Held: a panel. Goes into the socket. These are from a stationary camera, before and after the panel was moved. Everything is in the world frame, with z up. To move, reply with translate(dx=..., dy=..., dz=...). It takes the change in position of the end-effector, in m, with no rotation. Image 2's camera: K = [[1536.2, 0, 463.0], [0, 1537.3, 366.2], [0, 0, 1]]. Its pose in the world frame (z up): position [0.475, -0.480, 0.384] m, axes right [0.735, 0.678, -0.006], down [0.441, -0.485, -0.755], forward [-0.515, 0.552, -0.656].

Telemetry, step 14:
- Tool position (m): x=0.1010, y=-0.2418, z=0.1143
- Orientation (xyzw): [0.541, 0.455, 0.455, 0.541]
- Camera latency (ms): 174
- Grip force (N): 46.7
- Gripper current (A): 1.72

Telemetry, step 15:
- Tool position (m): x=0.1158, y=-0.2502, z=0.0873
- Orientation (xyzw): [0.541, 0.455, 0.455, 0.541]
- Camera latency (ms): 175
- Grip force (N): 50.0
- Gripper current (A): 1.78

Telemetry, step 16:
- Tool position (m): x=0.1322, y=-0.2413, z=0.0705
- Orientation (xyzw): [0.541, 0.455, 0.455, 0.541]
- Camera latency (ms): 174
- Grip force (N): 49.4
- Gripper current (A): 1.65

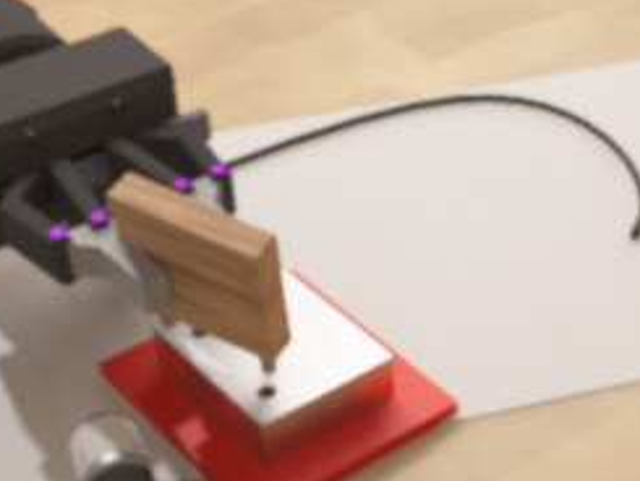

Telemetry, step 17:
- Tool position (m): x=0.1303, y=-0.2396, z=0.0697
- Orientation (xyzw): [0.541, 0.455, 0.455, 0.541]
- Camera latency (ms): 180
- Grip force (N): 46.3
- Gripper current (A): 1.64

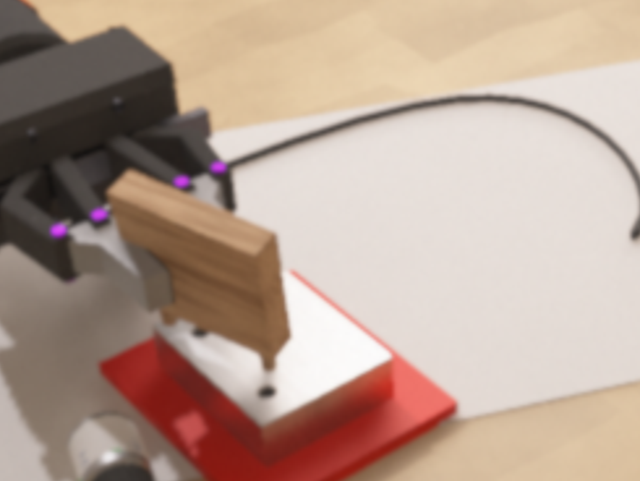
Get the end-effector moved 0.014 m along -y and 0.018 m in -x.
translate(dx=-0.0180, dy=-0.0140, dz=0.0000)

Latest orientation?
[0.541, 0.455, 0.455, 0.541]

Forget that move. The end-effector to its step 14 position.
translate(dx=-0.0293, dy=-0.0022, dz=0.0446)
